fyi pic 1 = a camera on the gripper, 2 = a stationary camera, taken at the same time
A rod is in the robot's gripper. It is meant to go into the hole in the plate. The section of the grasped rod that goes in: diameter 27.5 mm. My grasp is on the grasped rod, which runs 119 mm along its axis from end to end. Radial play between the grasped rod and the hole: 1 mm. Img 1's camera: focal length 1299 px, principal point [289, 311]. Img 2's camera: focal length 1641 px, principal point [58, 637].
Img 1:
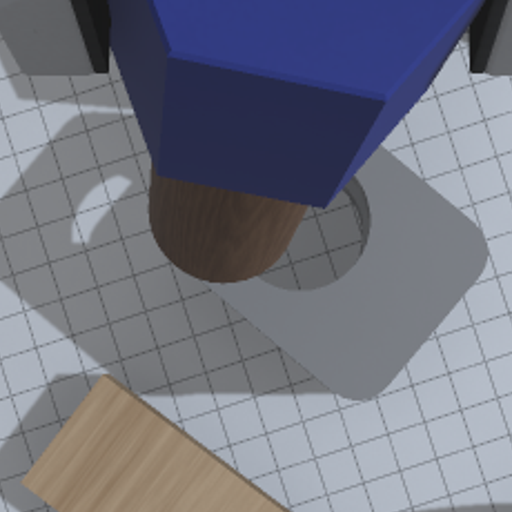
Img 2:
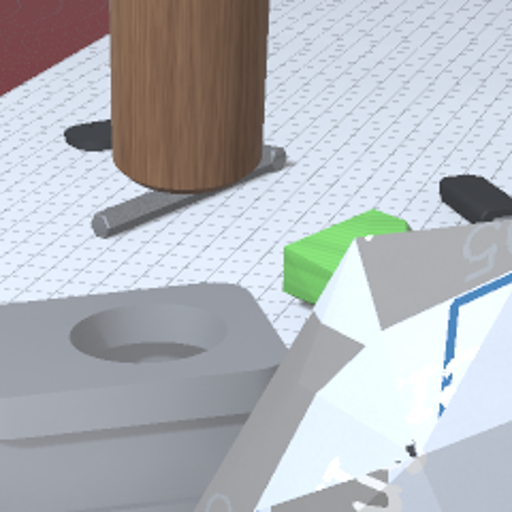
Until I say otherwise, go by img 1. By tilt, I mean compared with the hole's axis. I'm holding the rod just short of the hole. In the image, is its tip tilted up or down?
Down
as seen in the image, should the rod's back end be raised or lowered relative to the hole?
it should be lowered.
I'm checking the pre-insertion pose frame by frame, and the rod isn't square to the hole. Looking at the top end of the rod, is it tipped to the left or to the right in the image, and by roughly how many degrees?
To the right, about 7°
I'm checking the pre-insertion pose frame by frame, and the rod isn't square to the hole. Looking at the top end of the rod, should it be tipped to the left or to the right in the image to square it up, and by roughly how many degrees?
To the left, about 7°
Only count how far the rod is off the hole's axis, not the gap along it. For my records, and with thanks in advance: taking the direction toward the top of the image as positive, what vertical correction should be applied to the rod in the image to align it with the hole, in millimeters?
+1.8 mm
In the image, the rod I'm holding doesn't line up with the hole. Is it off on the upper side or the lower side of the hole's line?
lower
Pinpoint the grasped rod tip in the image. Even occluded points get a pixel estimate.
[221, 213]
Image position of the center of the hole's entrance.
[299, 220]
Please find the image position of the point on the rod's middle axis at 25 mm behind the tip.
[232, 175]
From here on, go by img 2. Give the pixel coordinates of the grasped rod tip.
[186, 163]
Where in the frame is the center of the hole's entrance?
[148, 332]
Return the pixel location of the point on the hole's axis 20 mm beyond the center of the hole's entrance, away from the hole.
[144, 227]
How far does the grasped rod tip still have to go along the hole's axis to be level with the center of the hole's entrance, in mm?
27.5 mm
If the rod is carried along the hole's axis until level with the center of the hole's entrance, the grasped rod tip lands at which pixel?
[190, 306]
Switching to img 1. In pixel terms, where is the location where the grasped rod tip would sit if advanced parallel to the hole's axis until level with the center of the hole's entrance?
[228, 228]
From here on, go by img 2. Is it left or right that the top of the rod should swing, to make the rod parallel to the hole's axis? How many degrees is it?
Left, 2°
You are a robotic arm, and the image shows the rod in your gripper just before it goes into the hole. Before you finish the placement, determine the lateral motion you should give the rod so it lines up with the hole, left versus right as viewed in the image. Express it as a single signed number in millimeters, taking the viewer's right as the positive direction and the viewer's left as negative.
-8.1 mm
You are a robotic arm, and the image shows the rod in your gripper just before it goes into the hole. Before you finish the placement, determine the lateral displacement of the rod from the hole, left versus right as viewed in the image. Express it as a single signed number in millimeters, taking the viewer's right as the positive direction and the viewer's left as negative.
+8.1 mm
